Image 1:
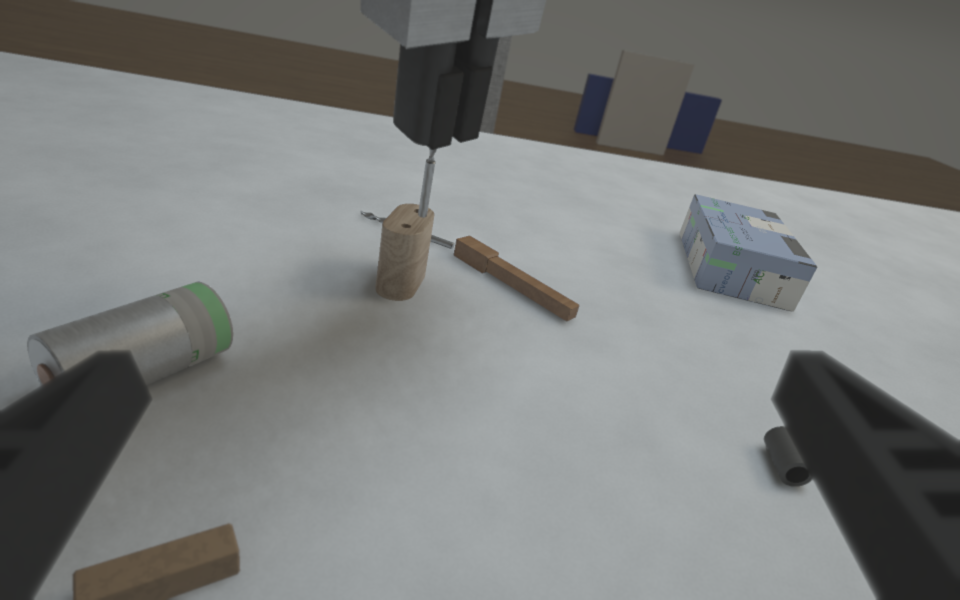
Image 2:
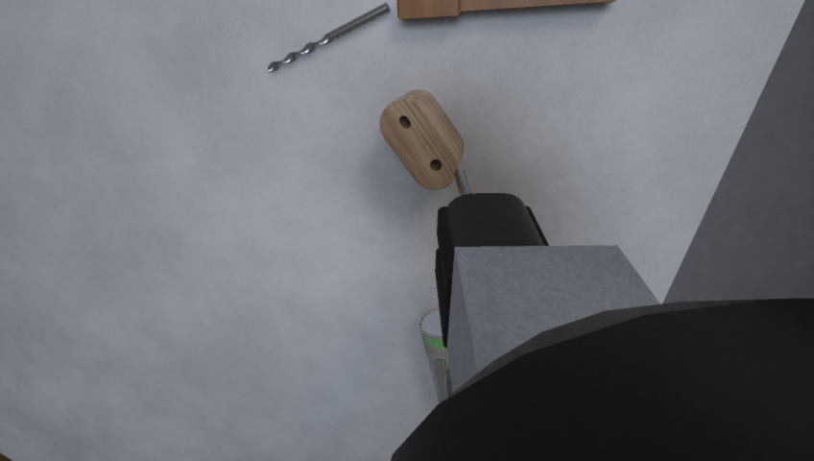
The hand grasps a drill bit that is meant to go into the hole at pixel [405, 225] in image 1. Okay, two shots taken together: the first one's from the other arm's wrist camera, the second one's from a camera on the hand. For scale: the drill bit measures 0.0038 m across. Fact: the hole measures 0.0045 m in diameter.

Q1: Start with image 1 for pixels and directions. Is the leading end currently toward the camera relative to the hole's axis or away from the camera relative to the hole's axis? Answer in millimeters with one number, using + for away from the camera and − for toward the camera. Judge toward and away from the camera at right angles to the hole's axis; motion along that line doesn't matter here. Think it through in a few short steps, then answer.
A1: Image 1: leading end at (422, 215), hole at (405, 225)
Image 2: leading end at (459, 173), hole at (435, 165)
Let g be the gap along the axis, d the offset away from image 1's camera, and s the offset to the right in image 1
s ≈ 6.3 mm
In image 1 it looks 5.2 mm out along the axis: 0.92 g + 0.4 d - 0.01 s = 5.2
In image 2 it looks 8.7 mm across the axis (right is positive): -0.96 d + 0.3 s = 8.7
Solving: g = 8.8 mm, d = -7.1 mm
=> -7.1
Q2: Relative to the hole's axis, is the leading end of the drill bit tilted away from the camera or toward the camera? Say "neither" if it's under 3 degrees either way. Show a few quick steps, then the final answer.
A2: If it were straight, the drill bit would be seen about 68° from end-on
It's seen about 53° from end-on
Its rear end leans 68 - 53 = 15° toward the camera, so its leading end points away from the camera
=> Away
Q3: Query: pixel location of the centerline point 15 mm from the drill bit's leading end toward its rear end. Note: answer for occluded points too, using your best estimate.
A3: (426, 185)
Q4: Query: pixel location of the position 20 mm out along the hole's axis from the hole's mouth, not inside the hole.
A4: (411, 181)
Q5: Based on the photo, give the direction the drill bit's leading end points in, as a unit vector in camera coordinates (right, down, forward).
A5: [-0.19, 0.69, 0.70]
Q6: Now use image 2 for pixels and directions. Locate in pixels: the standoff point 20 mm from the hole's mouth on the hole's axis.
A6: (428, 181)
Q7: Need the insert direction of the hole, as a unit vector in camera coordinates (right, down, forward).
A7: [0.19, -0.41, 0.89]
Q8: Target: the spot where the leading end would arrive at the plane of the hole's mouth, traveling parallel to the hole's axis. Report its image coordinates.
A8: (461, 166)
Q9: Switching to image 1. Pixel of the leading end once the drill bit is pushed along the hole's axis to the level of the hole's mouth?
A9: (419, 234)
